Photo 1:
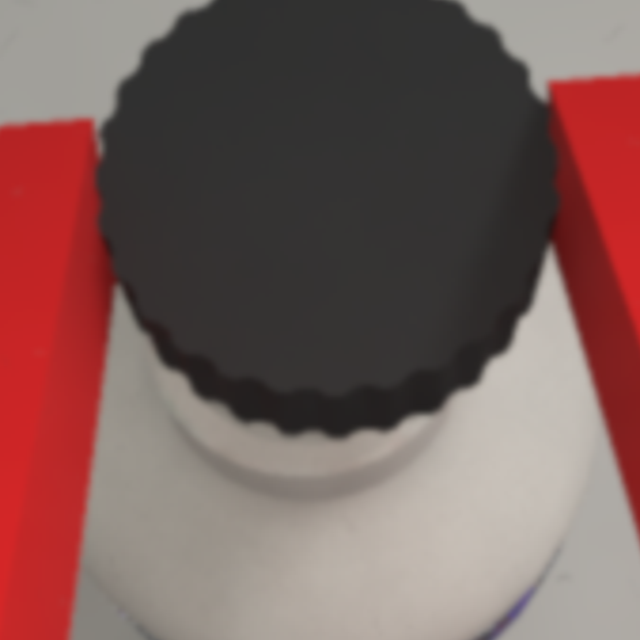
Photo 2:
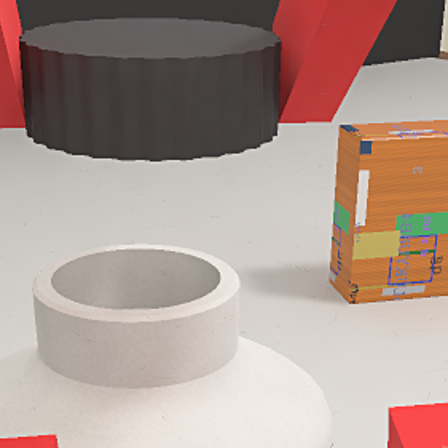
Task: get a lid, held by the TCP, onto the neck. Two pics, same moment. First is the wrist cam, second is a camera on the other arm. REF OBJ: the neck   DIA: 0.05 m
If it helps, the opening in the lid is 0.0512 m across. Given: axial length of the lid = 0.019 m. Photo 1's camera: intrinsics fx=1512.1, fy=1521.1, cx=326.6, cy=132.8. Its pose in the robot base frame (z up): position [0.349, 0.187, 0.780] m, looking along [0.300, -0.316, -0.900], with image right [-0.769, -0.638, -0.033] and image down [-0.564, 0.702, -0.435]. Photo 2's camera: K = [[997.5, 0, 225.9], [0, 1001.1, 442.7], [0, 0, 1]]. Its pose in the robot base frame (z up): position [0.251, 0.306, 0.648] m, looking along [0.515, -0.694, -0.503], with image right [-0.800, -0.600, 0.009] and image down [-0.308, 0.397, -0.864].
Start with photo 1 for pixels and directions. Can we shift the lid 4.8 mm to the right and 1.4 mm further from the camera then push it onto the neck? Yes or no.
No. That move goes the wrong way. Shift the lid 4.8 mm to the left and 1.4 mm further from the camera. Then guide it straight on.
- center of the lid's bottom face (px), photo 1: (330, 227)
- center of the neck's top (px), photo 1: (305, 310)
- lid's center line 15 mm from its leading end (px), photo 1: (327, 181)
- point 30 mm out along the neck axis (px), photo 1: (294, 236)
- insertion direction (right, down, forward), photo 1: [0.03, 0.43, 0.90]
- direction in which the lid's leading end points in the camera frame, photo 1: [0.03, 0.43, 0.90]
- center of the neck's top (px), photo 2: (136, 277)
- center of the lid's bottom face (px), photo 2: (152, 128)
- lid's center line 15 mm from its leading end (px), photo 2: (151, 57)
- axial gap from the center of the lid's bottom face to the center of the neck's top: 35.2 mm
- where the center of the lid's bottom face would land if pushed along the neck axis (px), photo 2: (156, 278)
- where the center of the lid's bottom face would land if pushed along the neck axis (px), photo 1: (337, 315)
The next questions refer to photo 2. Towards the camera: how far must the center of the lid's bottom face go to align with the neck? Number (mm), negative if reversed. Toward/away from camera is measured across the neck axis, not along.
-1.0
